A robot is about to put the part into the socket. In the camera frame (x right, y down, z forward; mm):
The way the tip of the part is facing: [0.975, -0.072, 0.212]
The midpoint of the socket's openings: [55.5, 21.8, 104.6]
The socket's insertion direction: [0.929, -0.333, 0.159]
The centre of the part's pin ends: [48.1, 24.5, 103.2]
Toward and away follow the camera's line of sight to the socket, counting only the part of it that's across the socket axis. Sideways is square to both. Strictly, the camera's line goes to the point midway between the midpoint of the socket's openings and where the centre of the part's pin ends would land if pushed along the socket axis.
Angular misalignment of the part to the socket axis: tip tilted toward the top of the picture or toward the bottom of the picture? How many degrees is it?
13° down
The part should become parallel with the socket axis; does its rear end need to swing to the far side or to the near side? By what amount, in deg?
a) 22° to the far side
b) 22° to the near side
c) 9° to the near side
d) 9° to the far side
d
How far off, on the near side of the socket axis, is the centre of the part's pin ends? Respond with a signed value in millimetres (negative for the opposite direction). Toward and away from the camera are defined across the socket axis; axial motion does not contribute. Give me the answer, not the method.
0
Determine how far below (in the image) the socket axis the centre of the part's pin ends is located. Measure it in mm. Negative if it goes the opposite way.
0
